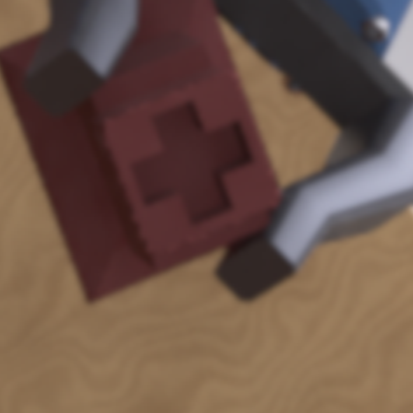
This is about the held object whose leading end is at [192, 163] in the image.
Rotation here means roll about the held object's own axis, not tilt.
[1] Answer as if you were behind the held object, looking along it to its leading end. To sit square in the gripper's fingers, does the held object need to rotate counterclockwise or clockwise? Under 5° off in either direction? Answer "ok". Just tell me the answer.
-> Clockwise

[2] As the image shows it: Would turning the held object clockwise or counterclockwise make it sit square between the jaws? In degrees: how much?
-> Counterclockwise, 24°

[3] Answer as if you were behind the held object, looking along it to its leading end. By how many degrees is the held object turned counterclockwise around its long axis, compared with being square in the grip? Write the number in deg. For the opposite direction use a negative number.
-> +24

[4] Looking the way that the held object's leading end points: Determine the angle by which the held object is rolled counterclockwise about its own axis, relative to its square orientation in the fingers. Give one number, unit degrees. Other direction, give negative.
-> +24
